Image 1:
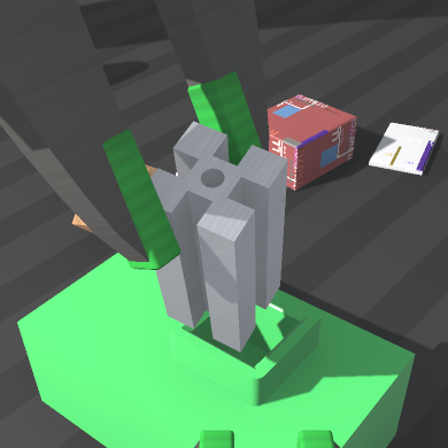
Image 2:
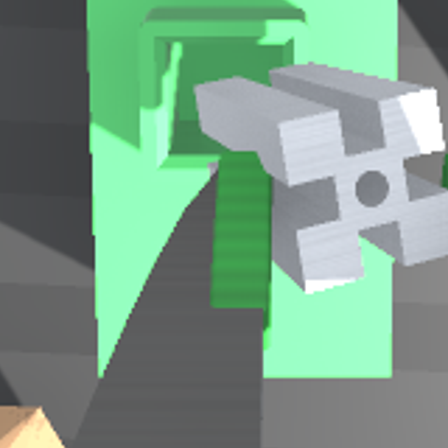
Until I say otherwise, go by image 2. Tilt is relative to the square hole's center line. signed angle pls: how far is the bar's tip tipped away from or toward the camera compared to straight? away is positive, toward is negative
+14°
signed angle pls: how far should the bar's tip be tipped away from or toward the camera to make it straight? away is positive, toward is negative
-14°
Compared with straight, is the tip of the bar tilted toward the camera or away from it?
The tip is tilted 14° away from the camera.
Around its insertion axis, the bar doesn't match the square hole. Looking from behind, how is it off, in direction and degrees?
Counter-clockwise by 8°
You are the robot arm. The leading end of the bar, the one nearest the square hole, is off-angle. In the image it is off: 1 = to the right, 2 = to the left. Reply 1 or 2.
2
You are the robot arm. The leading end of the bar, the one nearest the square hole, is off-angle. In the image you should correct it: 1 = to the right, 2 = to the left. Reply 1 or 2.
1
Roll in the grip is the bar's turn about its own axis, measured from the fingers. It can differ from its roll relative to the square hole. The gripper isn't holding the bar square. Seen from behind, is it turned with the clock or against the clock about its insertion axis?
It's turned against the clock.
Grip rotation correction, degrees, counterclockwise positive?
-10°
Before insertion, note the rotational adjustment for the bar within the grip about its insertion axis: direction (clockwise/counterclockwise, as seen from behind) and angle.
Clockwise, 10°
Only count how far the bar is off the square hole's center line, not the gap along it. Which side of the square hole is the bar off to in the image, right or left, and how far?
Right, 7.1 mm
